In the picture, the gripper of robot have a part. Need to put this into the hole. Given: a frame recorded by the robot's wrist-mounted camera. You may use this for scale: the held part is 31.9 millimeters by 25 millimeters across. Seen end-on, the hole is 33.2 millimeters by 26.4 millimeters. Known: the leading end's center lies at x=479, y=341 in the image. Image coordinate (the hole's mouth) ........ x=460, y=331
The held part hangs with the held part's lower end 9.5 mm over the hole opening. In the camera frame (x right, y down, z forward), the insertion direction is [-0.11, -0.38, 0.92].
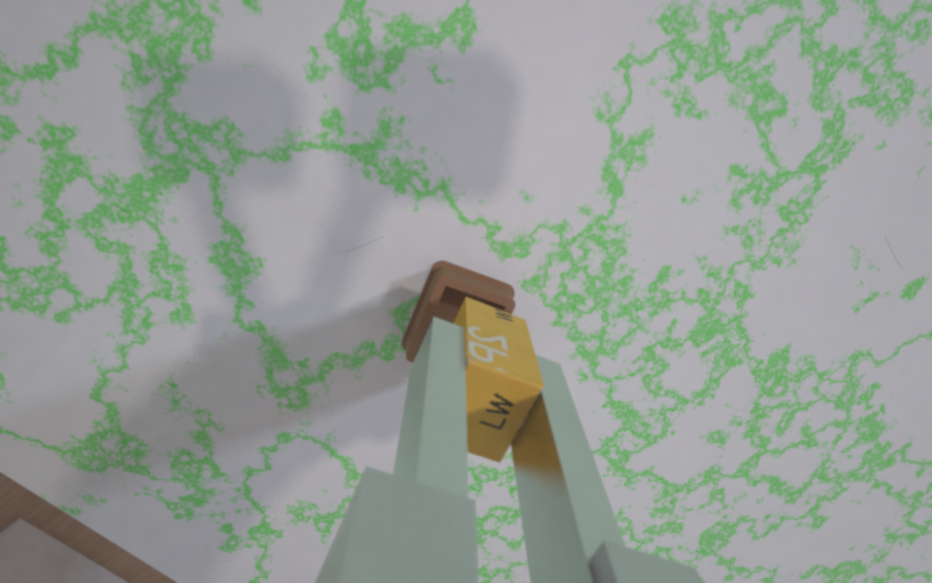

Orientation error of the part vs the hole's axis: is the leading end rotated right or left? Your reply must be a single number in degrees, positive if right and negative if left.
5
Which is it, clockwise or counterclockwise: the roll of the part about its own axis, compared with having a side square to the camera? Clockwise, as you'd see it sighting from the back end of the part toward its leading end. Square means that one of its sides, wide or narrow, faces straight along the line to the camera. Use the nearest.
Clockwise
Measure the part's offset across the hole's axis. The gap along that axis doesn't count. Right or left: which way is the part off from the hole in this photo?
It's off to the right.
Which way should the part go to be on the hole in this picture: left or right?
left
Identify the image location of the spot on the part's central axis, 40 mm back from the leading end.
x=484, y=402
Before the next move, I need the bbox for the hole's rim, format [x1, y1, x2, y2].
[415, 285, 505, 373]
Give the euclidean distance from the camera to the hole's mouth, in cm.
20.2 cm
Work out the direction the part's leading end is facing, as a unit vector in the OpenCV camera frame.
[-0.01, -0.39, 0.92]
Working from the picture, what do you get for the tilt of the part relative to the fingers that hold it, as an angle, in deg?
0°
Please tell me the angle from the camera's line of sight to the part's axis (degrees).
29°
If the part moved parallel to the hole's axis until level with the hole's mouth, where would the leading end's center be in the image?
x=476, y=330
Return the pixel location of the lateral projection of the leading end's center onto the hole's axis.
x=462, y=342
